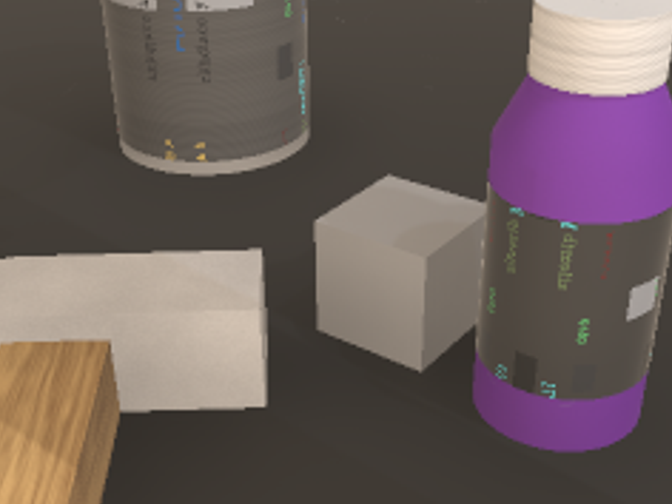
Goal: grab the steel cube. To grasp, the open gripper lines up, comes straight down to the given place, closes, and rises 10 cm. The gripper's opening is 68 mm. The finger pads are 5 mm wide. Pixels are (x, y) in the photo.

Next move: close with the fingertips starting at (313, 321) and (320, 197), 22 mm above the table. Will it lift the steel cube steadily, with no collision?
No.
